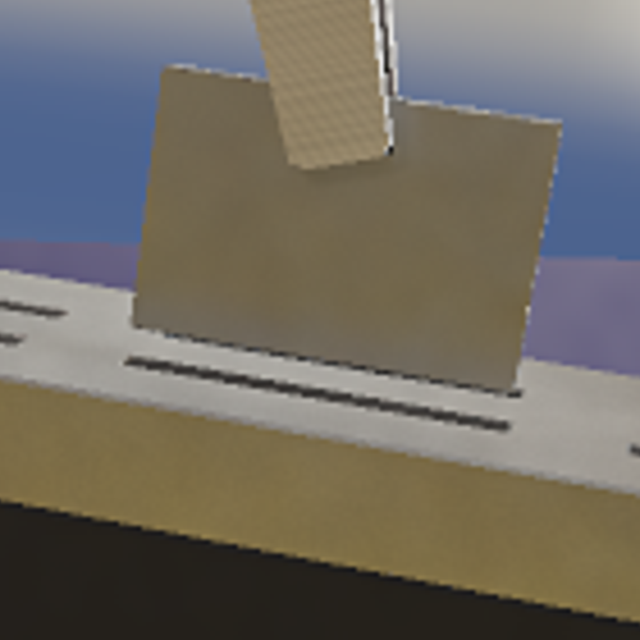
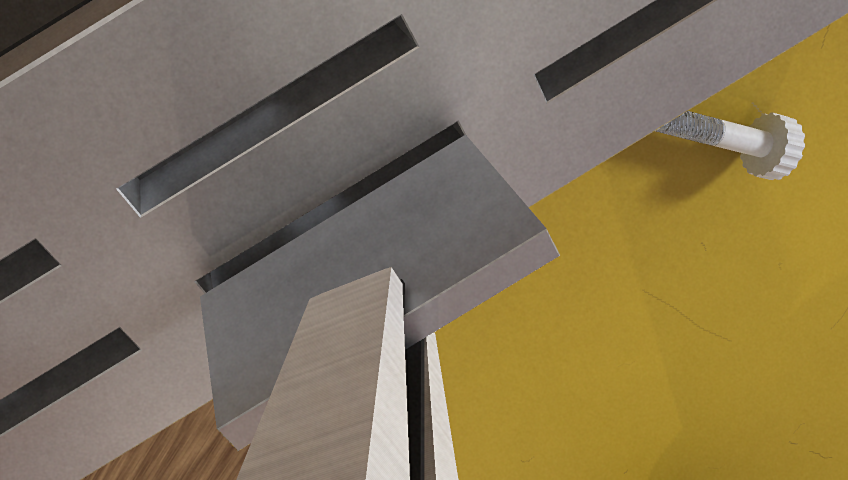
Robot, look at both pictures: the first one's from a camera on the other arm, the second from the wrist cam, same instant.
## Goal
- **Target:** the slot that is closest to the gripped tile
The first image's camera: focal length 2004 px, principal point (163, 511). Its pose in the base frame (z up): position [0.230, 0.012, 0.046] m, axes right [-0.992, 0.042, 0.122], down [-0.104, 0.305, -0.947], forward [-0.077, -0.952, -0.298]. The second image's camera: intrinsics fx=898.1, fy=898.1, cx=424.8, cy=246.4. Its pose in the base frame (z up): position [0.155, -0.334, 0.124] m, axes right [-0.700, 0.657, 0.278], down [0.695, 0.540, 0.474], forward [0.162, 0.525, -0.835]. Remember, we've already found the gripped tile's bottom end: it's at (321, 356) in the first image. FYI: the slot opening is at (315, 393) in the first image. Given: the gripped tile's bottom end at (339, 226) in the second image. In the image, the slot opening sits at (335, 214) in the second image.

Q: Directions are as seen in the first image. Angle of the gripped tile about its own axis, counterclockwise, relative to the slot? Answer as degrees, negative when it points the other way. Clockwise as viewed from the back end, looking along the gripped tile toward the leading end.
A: 0
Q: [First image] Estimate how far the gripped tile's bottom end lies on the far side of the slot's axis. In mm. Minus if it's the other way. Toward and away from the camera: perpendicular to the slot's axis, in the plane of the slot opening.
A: 0
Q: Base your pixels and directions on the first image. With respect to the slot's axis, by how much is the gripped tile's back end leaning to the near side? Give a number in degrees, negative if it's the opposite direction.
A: 0
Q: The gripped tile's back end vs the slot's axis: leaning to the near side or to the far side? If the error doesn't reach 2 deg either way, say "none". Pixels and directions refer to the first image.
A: none
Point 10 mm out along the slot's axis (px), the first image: (325, 324)
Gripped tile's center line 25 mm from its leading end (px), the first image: (347, 179)
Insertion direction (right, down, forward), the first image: [-0.12, 0.95, 0.30]
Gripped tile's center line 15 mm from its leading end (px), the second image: (357, 267)
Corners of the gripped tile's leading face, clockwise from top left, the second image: (199, 296), (465, 134), (477, 157), (217, 316)
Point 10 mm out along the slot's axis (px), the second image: (346, 240)
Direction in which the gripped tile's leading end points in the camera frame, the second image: [-0.28, -0.47, 0.84]
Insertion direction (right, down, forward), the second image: [-0.28, -0.47, 0.84]
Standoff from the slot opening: 5 mm
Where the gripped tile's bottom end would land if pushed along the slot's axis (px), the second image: (334, 213)
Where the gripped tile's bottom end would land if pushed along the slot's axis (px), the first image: (315, 392)
